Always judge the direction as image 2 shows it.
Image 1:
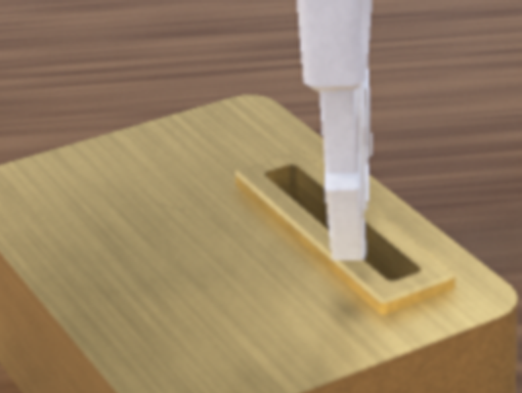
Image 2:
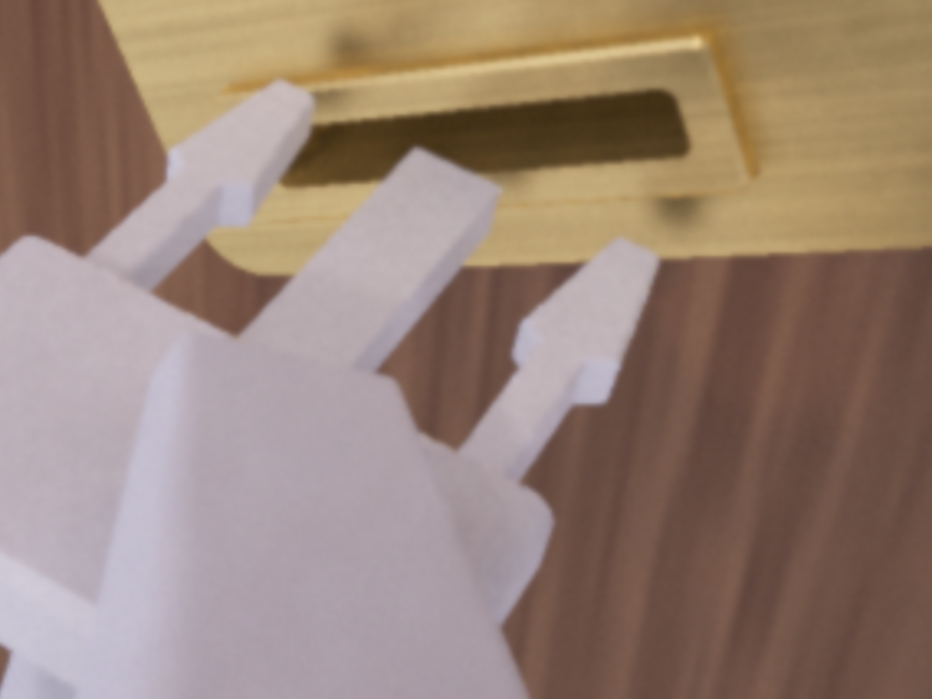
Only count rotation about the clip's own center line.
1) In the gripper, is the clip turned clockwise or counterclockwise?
counterclockwise
